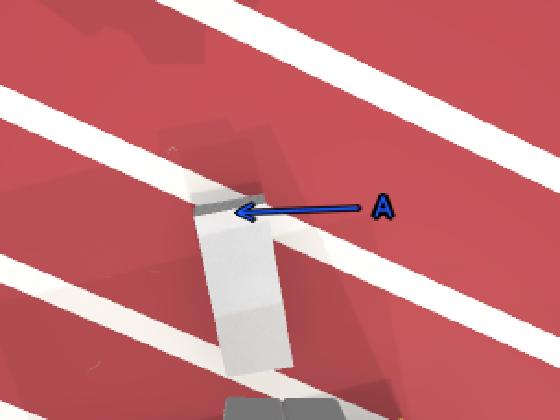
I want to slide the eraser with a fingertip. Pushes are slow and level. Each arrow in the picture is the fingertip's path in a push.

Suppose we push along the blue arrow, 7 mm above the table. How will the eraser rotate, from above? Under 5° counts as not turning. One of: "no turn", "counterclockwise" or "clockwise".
counterclockwise

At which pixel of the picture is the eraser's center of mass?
(244, 287)

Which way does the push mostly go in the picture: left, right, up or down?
left
